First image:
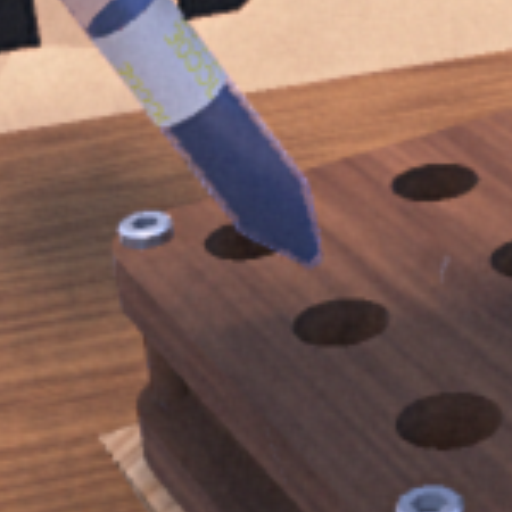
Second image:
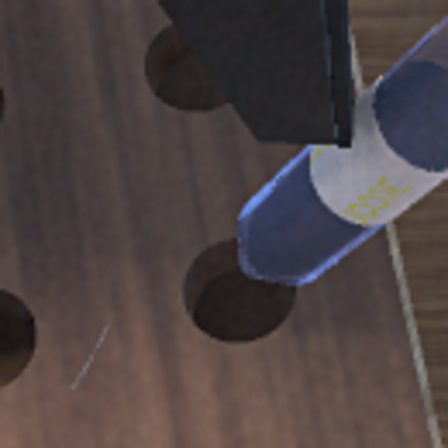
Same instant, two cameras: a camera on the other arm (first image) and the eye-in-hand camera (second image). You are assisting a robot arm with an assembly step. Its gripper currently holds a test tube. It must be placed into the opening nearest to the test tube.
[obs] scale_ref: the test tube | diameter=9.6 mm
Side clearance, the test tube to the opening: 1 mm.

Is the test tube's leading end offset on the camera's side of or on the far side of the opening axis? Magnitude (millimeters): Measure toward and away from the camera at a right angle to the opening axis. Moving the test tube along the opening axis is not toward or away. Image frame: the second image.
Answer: Camera's side, 1.2 mm
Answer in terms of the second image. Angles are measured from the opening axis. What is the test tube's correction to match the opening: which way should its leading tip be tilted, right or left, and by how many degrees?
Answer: Right, 25 degrees
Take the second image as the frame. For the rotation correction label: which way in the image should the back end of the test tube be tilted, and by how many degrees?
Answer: Left, 25°
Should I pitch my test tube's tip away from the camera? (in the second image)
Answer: No.
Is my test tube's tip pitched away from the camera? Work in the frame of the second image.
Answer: Yes.
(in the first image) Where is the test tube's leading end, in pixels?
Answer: (315, 261)
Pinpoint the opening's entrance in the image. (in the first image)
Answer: (340, 322)
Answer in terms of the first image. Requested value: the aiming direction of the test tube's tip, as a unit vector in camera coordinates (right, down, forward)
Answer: [0.52, 0.74, 0.42]
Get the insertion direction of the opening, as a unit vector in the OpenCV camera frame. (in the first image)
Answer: [0.09, 0.92, 0.39]
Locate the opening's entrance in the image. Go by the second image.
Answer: (239, 289)
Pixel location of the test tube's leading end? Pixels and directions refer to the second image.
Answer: (251, 265)
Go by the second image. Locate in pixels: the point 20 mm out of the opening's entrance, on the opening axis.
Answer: (217, 209)
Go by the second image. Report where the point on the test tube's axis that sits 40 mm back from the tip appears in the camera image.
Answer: (438, 106)
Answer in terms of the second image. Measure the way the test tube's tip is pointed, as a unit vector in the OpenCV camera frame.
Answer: [-0.46, 0.29, 0.84]
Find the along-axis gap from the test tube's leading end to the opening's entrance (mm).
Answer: 8.1 mm
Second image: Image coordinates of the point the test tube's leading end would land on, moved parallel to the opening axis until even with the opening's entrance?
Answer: (259, 296)
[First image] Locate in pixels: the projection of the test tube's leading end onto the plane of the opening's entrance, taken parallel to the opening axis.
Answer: (322, 323)
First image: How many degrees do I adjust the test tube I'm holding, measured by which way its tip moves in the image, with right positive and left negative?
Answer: -27°
